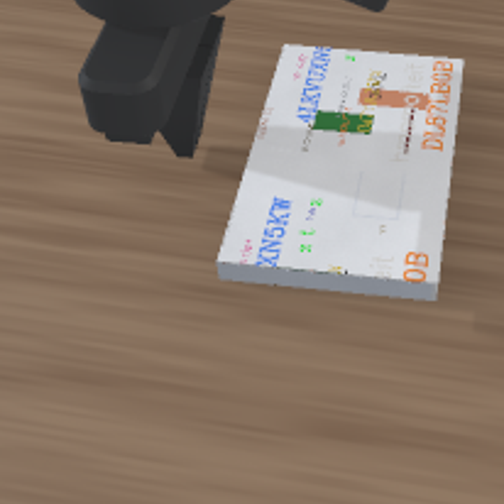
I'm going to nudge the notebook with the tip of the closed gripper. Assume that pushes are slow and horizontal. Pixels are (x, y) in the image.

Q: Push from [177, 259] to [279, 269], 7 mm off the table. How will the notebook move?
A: It slides, and turns counterclockwise by about 15° (seen from above).

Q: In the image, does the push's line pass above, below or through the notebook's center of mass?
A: Below it

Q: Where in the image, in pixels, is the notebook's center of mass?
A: [352, 159]

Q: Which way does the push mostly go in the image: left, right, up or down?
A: right
